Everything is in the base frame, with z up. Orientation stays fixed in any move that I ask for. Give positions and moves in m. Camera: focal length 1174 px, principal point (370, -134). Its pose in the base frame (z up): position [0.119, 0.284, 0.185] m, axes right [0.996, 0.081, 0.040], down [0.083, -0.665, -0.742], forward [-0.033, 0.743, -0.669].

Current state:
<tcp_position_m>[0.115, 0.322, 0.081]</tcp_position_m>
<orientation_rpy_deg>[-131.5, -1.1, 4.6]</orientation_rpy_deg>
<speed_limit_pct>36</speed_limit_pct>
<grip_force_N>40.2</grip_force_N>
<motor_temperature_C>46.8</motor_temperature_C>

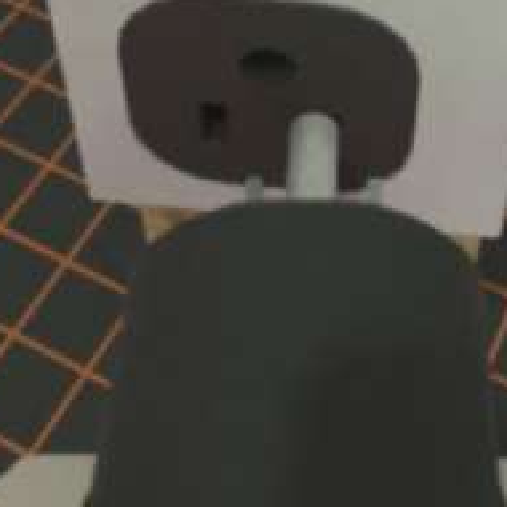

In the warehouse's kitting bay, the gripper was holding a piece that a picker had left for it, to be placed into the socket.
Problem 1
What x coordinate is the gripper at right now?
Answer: 0.115 m
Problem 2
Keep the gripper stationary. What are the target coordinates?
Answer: [0.115, 0.322, 0.081]
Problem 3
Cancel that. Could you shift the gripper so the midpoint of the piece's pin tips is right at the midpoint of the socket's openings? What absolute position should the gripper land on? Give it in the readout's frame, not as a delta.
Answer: [0.109, 0.330, 0.080]
